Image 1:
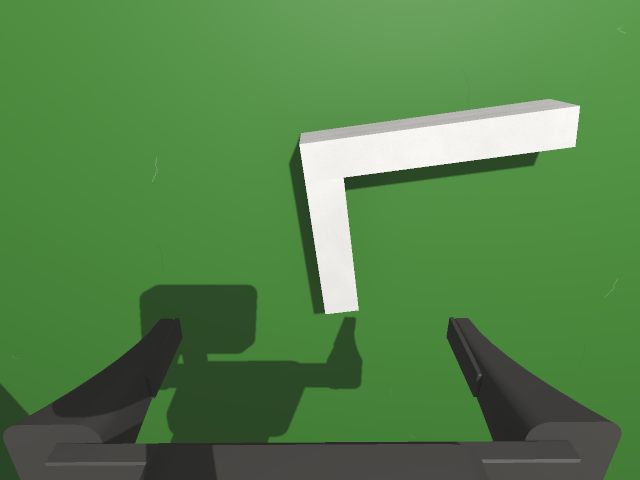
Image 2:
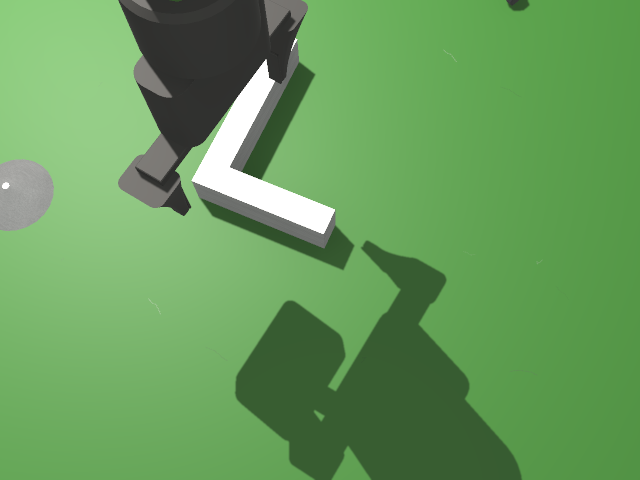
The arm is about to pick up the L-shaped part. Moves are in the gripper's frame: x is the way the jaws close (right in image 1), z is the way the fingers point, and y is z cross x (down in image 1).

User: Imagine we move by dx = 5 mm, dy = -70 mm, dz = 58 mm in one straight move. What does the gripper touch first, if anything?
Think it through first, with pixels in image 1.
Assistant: Path of the gripper's tip: (314, 327) to (325, 115)
Height above the table: 131 mm to 73 mm
Nothing is in the way.
Answer: Nothing

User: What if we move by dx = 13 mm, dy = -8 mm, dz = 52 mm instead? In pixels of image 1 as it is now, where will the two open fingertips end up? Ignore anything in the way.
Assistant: (236, 248) and (445, 248)

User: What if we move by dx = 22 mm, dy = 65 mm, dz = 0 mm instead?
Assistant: (251, 449) and (478, 447)

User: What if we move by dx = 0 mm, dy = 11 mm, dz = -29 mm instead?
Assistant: (160, 410) and (468, 409)

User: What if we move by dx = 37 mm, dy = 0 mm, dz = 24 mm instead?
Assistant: (284, 293) and (517, 293)
